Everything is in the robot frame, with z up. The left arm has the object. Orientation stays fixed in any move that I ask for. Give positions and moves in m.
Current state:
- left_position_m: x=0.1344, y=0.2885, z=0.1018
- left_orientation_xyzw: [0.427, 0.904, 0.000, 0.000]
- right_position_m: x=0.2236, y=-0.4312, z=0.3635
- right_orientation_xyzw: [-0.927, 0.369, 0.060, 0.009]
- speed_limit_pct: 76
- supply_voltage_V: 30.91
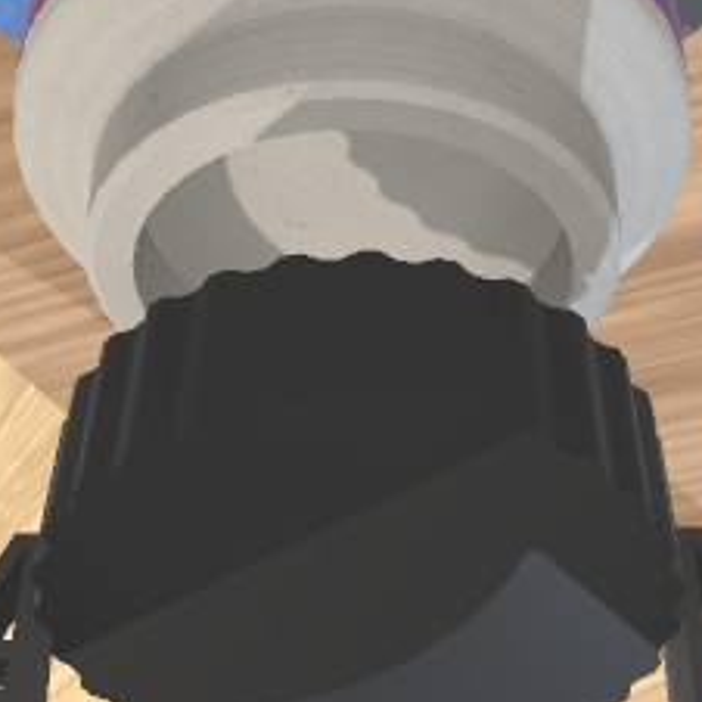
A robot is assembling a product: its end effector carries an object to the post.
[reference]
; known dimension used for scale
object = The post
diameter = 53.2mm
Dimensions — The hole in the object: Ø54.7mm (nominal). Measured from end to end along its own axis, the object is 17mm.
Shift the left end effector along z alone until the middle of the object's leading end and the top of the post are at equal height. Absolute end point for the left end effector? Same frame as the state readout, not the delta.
x=0.1344, y=0.2885, z=0.0846

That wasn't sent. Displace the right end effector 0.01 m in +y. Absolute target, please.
x=0.2236, y=-0.4212, z=0.3635
